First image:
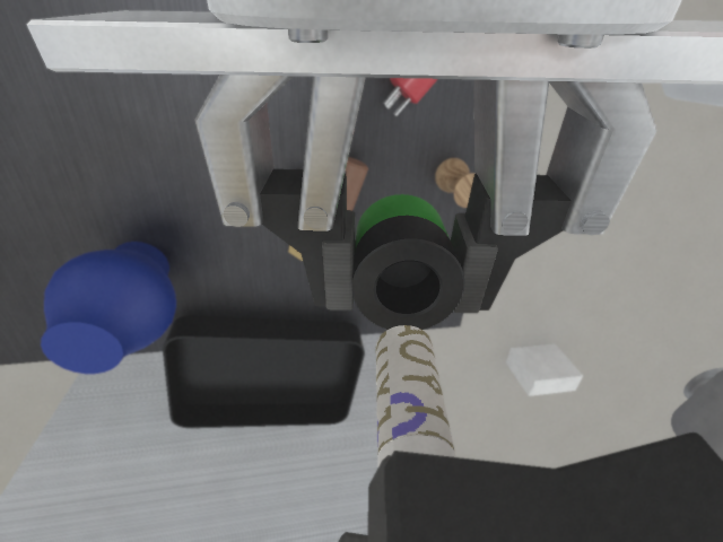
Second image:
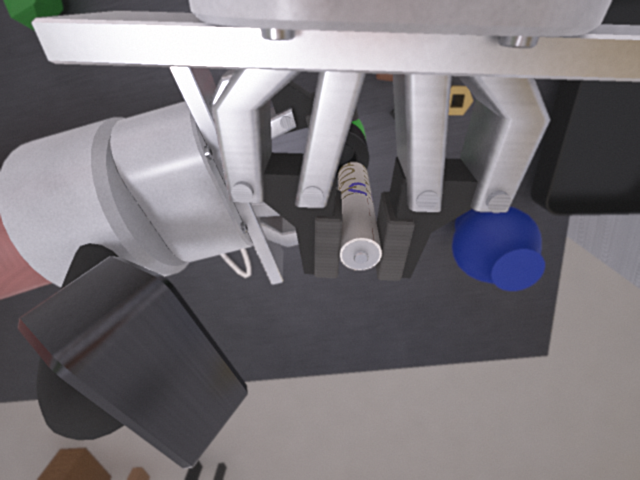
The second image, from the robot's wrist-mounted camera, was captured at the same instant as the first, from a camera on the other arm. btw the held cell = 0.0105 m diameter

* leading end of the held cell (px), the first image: [403, 345]
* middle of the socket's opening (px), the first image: [408, 290]
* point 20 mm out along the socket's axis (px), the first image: [419, 360]
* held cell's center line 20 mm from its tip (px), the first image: [414, 444]
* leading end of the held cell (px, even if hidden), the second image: [352, 175]
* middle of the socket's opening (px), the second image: [338, 160]
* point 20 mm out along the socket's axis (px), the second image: [339, 185]
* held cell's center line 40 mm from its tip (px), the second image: [359, 245]
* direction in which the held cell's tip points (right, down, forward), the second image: [0.04, -0.62, 0.79]
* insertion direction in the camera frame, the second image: [0.04, -0.62, 0.79]
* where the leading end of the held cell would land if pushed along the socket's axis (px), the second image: [351, 161]
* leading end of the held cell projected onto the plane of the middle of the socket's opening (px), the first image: [399, 308]

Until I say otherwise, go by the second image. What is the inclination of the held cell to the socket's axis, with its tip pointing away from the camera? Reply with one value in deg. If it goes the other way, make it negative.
0

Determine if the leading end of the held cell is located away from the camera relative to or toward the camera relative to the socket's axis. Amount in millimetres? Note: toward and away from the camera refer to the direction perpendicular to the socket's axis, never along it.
away, 0.9 mm

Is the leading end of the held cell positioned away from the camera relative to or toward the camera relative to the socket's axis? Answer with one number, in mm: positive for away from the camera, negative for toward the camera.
0.9
